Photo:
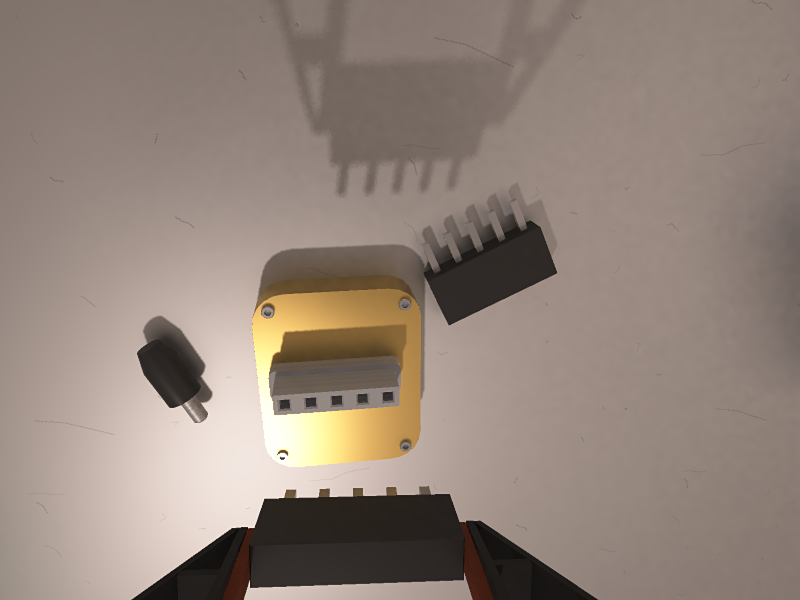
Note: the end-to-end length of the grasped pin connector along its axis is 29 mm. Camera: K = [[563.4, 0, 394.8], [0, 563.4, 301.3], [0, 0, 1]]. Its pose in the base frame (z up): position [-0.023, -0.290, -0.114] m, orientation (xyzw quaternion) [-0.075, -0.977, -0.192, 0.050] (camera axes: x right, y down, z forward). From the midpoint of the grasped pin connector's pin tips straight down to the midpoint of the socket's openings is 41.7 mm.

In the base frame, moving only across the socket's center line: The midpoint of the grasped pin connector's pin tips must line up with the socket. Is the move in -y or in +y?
-y
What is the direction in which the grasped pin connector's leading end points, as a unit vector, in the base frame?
[-0.02, 0.25, -0.97]
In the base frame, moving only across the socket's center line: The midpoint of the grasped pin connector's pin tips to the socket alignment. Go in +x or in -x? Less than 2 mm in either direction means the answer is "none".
+x
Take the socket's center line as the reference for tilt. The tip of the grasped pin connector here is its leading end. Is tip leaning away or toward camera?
away
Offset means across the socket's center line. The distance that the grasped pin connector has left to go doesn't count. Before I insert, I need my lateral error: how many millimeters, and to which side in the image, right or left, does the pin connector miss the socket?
3.8 mm, right
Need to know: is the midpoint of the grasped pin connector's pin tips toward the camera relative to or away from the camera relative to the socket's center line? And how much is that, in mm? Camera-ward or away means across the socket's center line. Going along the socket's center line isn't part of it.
0.5 mm away
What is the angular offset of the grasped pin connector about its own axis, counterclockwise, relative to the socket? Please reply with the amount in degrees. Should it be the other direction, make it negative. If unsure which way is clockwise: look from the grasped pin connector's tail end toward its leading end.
-2
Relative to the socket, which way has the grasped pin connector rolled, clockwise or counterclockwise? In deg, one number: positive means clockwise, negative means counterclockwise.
2
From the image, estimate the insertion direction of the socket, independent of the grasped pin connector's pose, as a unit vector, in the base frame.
[0.00, 0.00, -1.00]
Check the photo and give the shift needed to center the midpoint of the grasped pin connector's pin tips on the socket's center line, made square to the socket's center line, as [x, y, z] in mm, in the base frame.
[3.7, -0.8, 0.0]
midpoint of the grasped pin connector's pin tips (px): (358, 492)
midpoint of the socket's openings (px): (336, 401)
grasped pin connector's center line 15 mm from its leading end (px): (358, 524)
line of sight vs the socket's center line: 32 degrees
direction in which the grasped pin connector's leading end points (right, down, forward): [-0.07, -0.13, 0.99]
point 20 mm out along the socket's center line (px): (339, 439)
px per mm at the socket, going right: 3.3
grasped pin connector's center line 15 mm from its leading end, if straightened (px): (362, 539)
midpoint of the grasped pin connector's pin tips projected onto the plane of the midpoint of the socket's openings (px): (349, 401)
